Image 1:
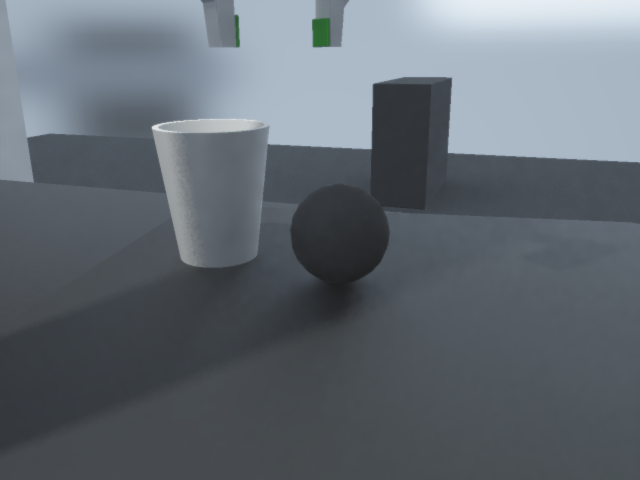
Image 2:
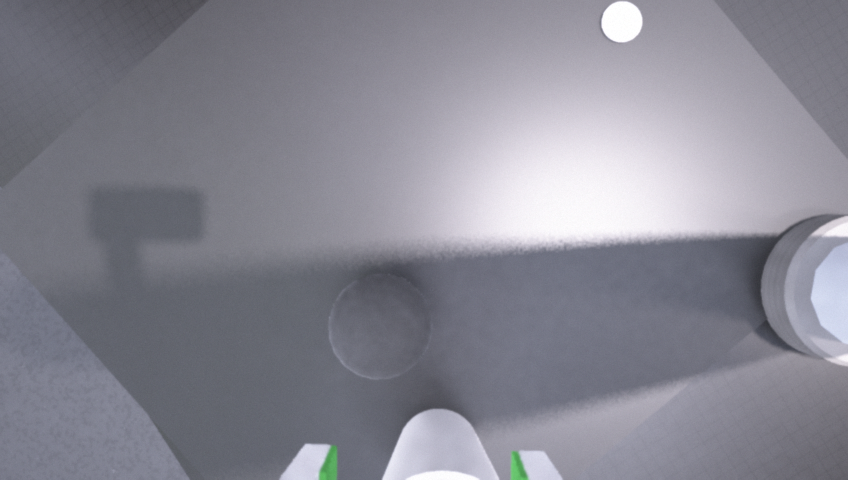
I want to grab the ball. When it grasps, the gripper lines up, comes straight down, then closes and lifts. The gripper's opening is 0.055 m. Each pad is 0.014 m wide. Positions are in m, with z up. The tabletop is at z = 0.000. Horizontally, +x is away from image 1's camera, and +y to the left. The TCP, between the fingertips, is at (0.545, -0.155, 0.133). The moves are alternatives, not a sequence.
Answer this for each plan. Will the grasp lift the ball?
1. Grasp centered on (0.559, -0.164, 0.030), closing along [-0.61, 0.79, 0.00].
No
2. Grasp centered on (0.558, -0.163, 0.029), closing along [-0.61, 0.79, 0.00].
No
